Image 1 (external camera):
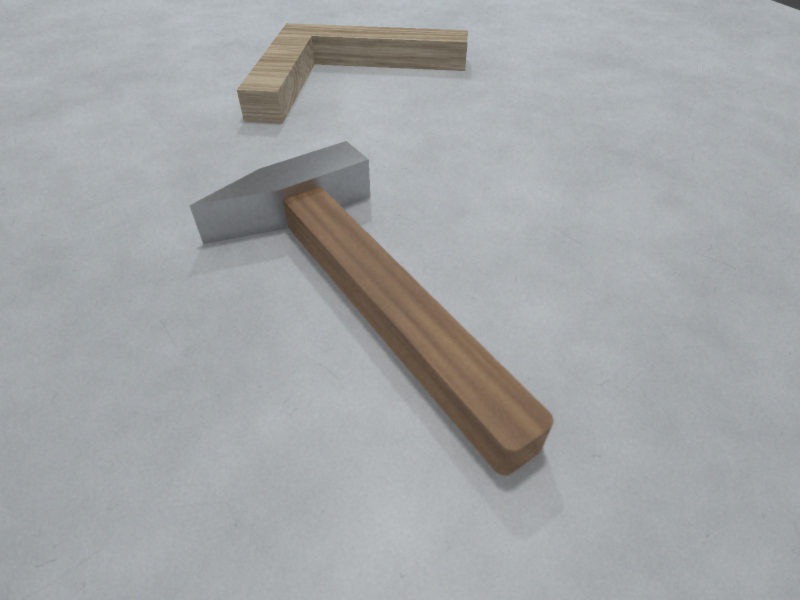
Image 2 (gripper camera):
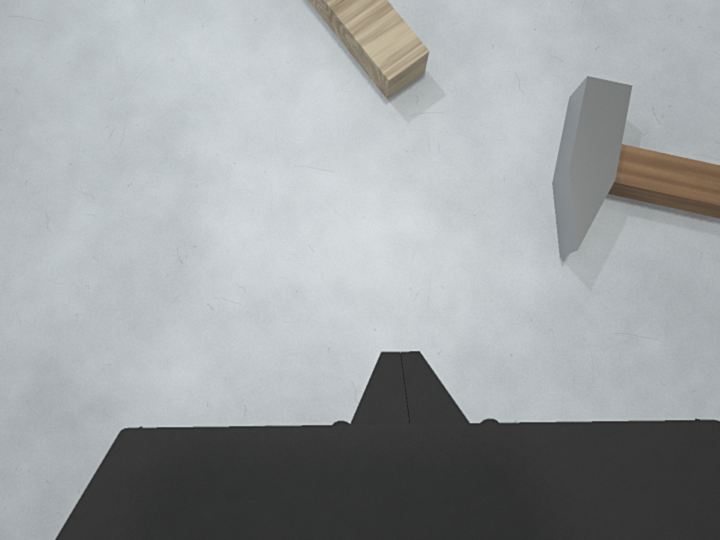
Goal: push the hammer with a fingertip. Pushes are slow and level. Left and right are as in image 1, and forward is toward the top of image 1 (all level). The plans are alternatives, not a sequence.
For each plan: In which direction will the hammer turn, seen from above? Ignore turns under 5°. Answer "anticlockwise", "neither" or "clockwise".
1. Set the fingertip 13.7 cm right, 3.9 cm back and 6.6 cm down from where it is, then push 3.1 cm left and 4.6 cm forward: clockwise
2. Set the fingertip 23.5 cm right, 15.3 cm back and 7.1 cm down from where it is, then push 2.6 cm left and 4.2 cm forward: neither
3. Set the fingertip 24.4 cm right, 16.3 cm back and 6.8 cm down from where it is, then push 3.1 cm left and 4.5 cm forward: neither
